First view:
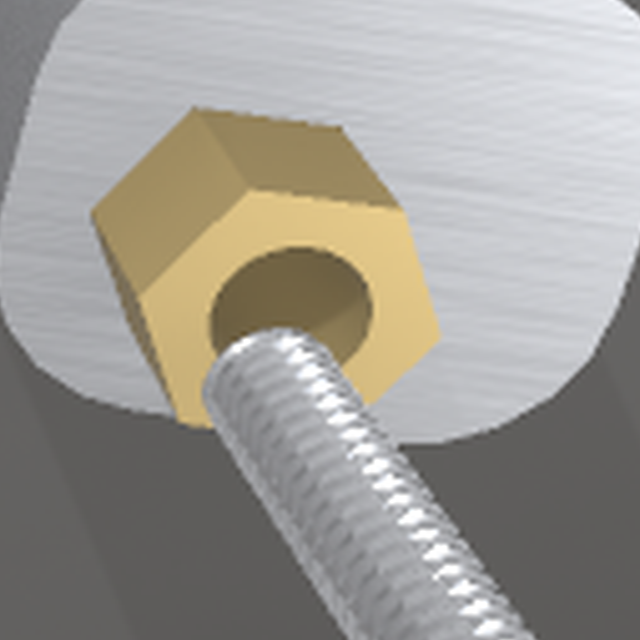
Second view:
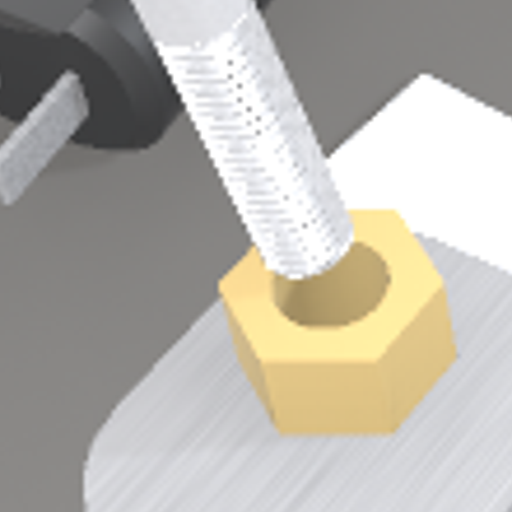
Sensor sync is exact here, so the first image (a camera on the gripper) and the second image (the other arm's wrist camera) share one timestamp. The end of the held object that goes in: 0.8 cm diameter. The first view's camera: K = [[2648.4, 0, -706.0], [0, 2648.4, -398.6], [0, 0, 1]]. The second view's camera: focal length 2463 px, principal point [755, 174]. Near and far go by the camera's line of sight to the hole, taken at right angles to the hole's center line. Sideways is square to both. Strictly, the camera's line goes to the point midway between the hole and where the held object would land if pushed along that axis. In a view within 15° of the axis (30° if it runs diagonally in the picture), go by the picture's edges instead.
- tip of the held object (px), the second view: [308, 241]
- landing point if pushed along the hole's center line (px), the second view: [312, 257]

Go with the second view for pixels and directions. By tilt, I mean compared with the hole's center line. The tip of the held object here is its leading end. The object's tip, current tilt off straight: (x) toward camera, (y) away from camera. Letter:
y

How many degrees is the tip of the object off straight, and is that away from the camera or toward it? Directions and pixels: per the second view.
1.5°, away from the camera
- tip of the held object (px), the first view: [264, 379]

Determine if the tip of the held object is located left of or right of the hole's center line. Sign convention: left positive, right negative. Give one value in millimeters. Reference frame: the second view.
+1

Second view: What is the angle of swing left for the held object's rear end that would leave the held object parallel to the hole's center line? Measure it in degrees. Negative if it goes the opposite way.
-8.3

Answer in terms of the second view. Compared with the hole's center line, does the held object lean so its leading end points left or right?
right
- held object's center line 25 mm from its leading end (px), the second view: [209, 34]
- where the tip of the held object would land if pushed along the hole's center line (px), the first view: [252, 359]
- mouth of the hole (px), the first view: [290, 318]

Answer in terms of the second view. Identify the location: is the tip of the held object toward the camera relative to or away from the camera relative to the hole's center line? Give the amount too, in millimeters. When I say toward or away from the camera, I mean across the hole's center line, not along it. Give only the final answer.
away, 3 mm
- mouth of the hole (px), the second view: [330, 283]
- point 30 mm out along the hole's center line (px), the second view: [270, 11]
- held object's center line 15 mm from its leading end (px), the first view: [391, 567]

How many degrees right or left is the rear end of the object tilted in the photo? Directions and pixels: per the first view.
2.2° right.

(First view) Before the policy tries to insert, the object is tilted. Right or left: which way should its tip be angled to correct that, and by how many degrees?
Right, 2.2 degrees

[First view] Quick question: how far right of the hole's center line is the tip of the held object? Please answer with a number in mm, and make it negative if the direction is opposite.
-3

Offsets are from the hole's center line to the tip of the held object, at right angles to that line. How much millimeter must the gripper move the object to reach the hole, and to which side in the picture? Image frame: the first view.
3 mm to the right
